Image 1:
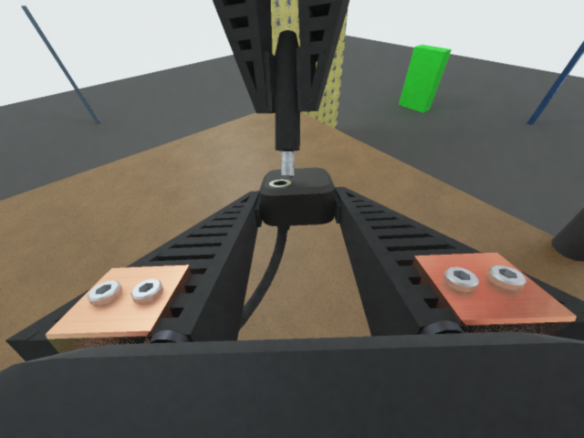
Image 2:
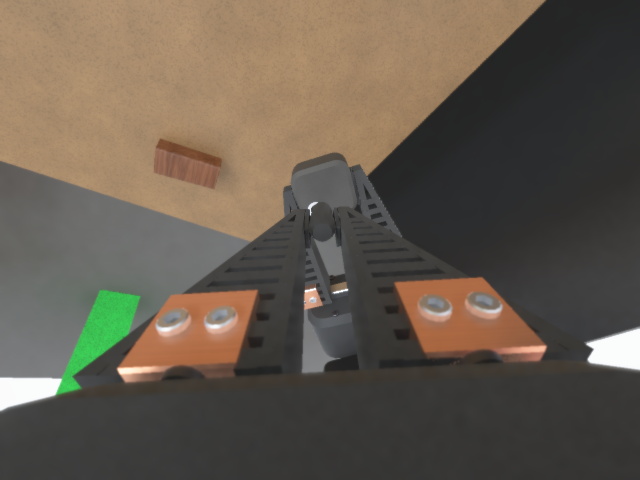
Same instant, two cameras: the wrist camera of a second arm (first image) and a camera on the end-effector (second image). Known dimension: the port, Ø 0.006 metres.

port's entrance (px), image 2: [316, 209]

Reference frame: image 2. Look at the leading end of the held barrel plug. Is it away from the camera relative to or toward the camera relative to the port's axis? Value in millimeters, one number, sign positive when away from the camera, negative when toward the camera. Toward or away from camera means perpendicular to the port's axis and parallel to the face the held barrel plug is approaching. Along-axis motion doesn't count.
-1.5

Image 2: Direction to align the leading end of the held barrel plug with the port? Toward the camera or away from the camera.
away
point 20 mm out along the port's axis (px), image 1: [276, 133]
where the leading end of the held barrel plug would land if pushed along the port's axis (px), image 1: [287, 182]
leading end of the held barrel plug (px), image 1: [287, 177]
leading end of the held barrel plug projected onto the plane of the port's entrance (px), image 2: [321, 206]
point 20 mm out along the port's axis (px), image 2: [317, 228]
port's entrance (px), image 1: [280, 183]
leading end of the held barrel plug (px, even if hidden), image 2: [321, 208]
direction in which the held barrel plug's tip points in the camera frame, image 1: [-0.01, 0.98, 0.18]

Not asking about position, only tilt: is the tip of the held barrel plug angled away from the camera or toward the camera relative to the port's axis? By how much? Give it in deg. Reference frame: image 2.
17.6 degrees away

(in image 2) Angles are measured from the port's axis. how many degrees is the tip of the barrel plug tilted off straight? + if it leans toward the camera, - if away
-17.6°
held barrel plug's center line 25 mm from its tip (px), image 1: [287, 113]
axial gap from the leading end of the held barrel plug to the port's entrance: 2.1 mm
